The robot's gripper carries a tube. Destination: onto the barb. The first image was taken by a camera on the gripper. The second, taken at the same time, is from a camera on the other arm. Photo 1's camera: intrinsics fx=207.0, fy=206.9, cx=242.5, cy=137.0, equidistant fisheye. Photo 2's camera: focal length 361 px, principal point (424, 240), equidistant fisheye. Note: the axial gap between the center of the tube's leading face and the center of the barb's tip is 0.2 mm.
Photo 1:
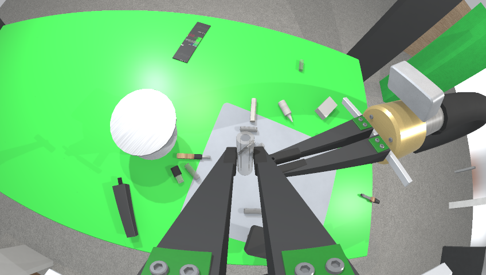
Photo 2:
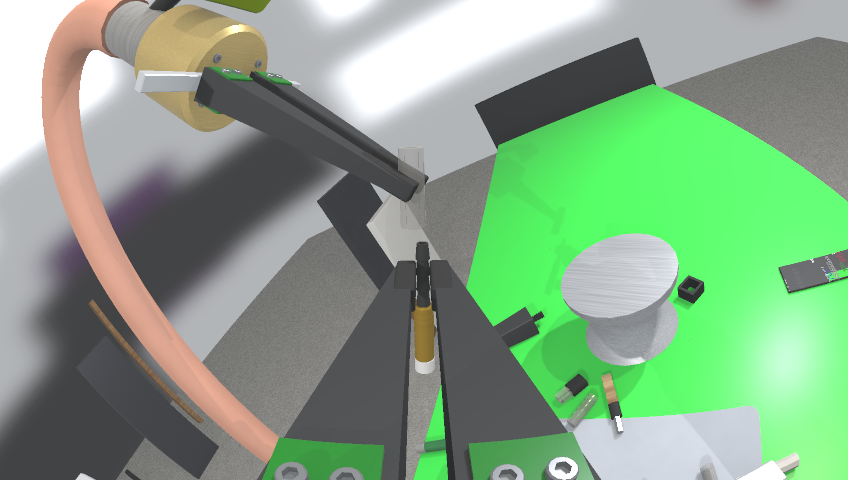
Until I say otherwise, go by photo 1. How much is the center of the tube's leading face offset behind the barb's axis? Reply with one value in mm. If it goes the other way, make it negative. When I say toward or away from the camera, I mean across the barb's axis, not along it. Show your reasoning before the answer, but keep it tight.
Photo 1: leading end at (244, 169), barb at (272, 158)
Photo 2: leading end at (413, 226), barb at (422, 243)
Let g be the gap along the axis, d the offset away from photo 1's camera, and s the offset to the right in photo 1
s ≈ -20.8 mm
In photo 1 it looks -11.2 mm out along the axis: 0.61 g + 0.79 d + 0.08 s = -11.2
In photo 2 it looks 7.9 mm out along the axis: 0.95 g - 0.11 d - 0.3 s = 7.9
Solving: g = 0.3 mm, d = -12.3 mm
Answer: -12.3
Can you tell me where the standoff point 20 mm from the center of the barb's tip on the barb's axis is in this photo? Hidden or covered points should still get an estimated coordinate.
(275, 142)
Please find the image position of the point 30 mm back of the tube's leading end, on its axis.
(245, 143)
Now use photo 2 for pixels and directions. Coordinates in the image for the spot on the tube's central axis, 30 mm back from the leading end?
(411, 160)
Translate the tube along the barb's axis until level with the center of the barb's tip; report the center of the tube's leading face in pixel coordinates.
(413, 226)
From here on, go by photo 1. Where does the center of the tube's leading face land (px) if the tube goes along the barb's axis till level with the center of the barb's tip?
(244, 169)
